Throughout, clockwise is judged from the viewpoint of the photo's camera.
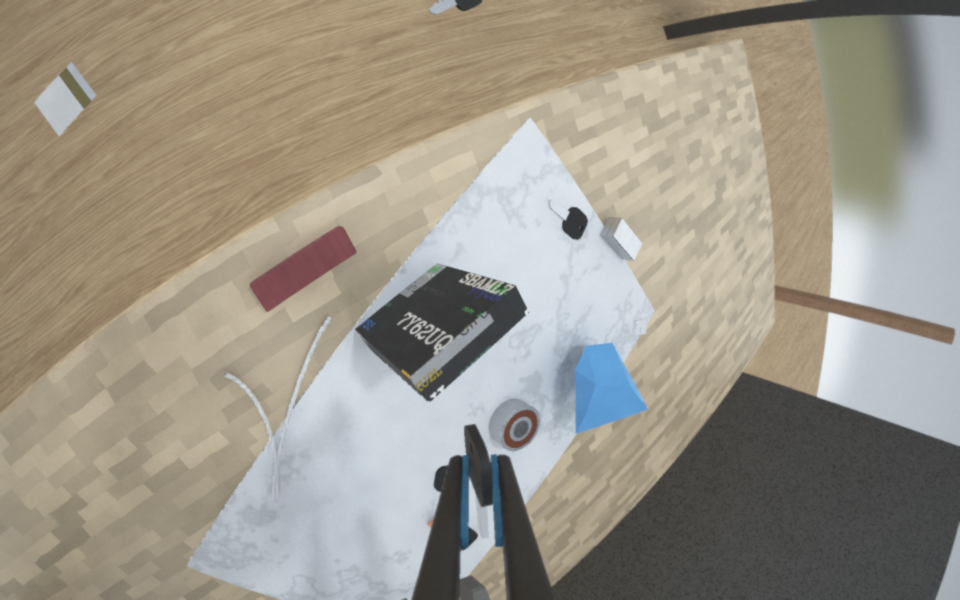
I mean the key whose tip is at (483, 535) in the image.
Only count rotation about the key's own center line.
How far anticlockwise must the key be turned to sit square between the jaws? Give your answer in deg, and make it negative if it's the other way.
-13
